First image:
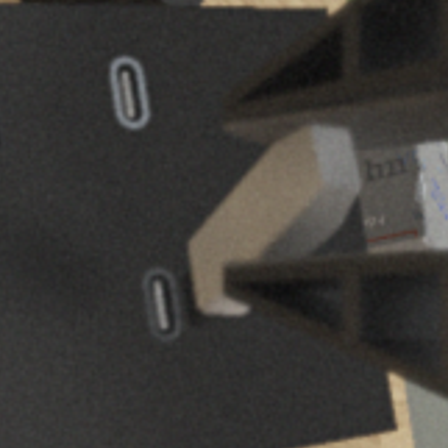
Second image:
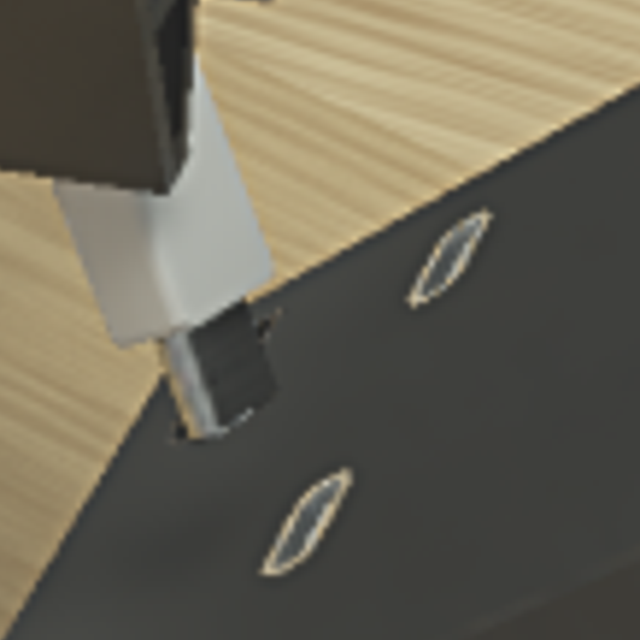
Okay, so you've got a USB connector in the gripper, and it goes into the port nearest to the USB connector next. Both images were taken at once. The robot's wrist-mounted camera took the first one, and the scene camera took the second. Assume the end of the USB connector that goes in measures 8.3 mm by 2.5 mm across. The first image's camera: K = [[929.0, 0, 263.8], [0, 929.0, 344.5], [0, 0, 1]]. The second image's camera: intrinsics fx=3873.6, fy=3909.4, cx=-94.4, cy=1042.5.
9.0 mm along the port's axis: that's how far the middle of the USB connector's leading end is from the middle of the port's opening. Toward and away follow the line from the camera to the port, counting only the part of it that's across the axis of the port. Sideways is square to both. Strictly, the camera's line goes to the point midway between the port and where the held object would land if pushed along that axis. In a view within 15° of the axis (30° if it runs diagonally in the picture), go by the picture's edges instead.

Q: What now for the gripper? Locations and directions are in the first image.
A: Tilt the USB connector's rear end 10° toward the bottom of the picture and 16° to the near side, pivoting on its tip. Roll it 7° counterclockwise, as seen from its rear end. Move the USB connector 1.6 mm toward the top of the picture and 1.2 mm to the near side. Then push it straight in.
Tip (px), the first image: [192, 300]
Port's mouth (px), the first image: [162, 304]
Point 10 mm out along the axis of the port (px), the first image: [181, 293]
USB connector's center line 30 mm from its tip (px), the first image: [305, 186]
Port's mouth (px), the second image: [307, 524]
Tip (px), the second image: [236, 417]
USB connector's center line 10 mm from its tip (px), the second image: [179, 267]
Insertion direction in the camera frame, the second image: [0.64, 0.69, 0.34]
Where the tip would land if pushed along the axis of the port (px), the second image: [322, 523]
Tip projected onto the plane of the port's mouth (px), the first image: [174, 310]
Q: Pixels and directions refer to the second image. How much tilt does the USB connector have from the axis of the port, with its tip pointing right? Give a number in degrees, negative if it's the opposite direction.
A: -18
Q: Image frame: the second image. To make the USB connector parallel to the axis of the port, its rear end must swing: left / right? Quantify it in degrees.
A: Left, 18°
